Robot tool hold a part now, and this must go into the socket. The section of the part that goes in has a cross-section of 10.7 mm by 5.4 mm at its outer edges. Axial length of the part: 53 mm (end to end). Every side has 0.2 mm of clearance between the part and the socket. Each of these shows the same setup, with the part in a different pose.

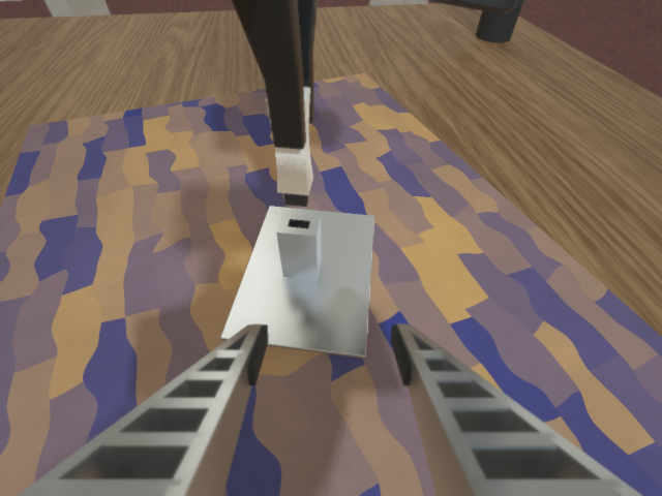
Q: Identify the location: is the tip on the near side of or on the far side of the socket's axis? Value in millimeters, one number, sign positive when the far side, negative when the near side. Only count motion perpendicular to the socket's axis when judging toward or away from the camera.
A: 0.0
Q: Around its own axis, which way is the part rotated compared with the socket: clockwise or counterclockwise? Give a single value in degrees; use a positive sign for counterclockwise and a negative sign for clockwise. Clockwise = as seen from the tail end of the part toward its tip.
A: 0
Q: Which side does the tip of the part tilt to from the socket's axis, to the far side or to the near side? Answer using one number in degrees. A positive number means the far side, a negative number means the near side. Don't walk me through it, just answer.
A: 0
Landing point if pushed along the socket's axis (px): (299, 223)

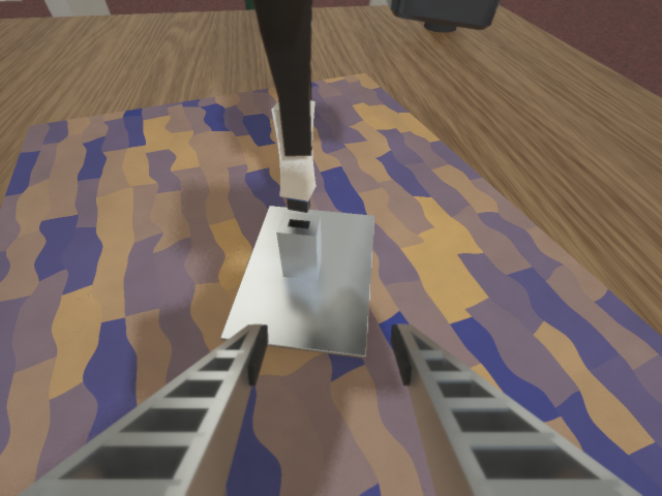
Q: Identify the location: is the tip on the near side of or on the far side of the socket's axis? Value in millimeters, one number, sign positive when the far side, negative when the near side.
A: 5.4
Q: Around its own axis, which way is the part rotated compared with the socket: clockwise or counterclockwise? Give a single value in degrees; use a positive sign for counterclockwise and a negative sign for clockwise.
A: -7
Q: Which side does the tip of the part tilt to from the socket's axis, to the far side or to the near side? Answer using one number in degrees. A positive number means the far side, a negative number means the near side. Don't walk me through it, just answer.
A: -5
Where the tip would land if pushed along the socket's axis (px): (299, 216)

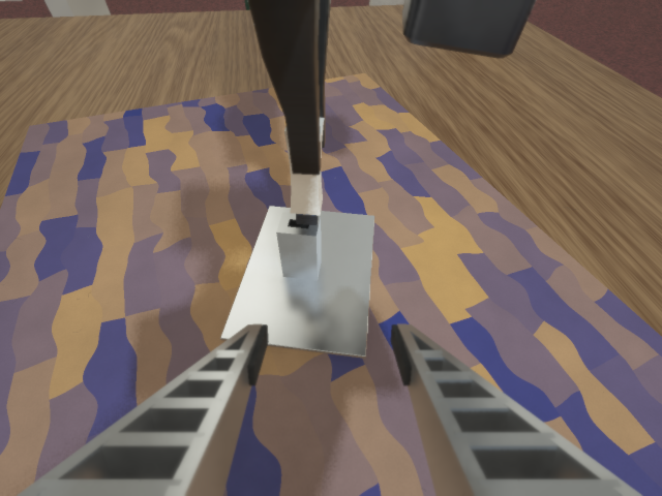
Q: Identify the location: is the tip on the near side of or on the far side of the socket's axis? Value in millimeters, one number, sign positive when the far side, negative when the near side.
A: -0.8
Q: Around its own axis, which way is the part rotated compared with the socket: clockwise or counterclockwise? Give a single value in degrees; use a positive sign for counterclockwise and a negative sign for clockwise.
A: 3
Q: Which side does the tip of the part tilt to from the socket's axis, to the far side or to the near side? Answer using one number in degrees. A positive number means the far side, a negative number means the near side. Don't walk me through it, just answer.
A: -1
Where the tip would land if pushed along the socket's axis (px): (307, 224)

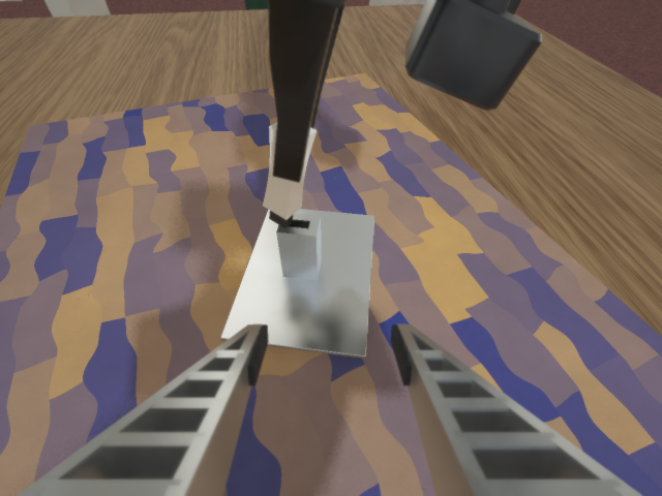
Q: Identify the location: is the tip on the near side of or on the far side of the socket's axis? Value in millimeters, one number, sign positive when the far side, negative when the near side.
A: 1.9
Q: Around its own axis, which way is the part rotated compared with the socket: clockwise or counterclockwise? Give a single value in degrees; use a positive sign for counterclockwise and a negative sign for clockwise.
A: -24
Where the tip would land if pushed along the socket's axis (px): (280, 223)

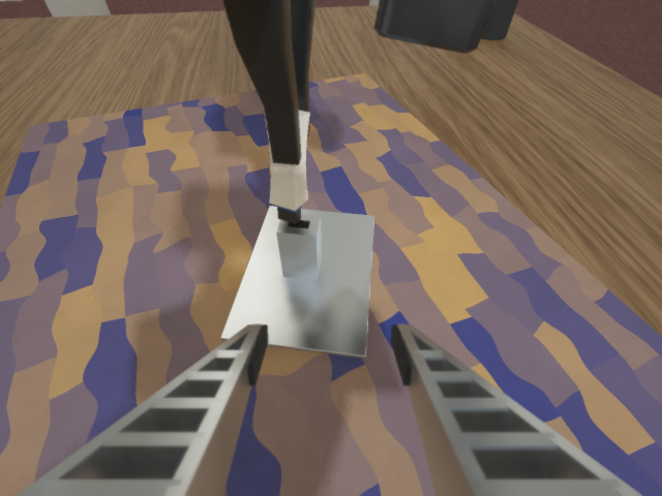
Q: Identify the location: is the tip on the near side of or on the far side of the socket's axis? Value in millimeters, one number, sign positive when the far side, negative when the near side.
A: 1.2
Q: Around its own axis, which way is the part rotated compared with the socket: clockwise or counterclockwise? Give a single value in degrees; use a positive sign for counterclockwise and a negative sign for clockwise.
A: -19
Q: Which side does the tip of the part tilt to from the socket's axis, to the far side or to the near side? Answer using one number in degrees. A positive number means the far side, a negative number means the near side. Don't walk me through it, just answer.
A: -11
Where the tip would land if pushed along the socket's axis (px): (289, 223)
